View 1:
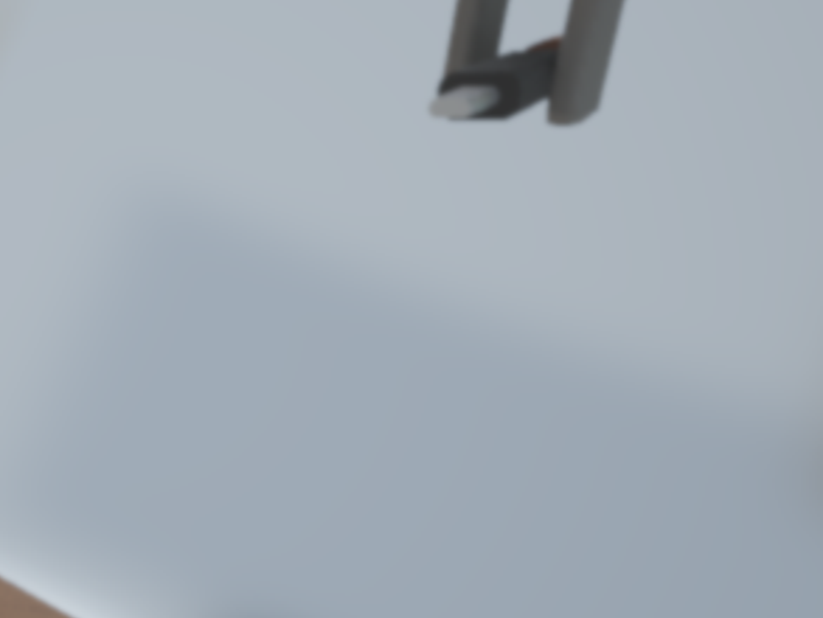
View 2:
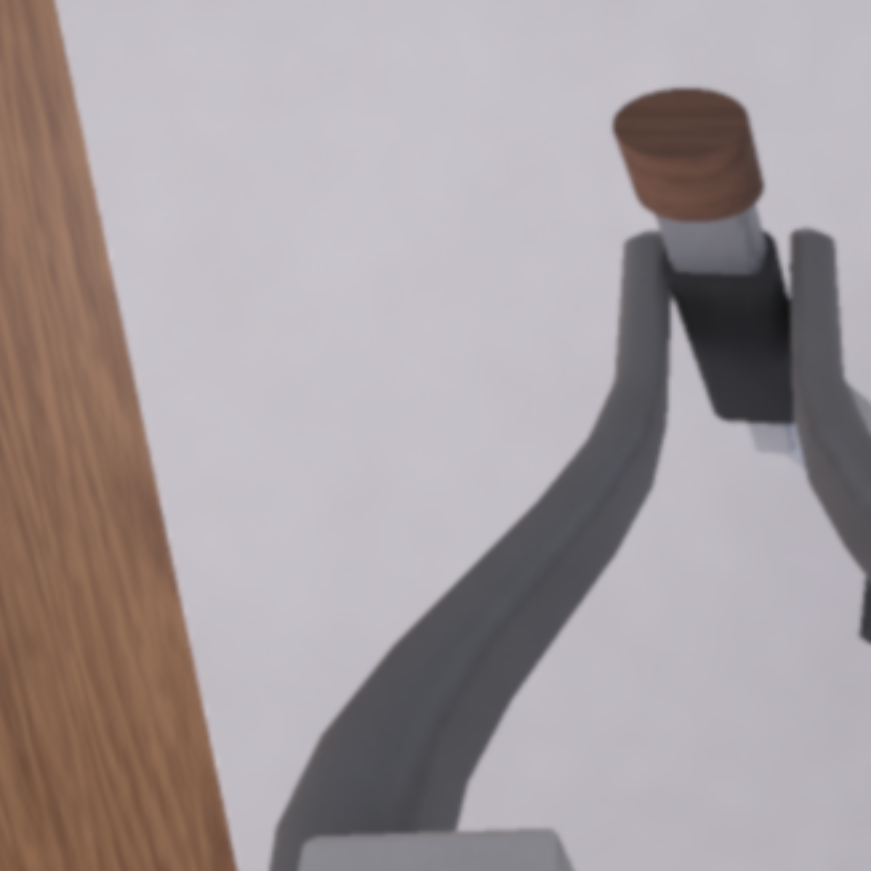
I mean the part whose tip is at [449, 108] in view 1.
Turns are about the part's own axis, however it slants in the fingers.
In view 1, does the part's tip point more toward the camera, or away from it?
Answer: toward
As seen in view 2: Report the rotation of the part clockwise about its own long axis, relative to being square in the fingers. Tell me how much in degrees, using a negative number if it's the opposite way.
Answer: 10
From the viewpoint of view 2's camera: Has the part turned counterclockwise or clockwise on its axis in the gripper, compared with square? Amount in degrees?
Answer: clockwise, 10°
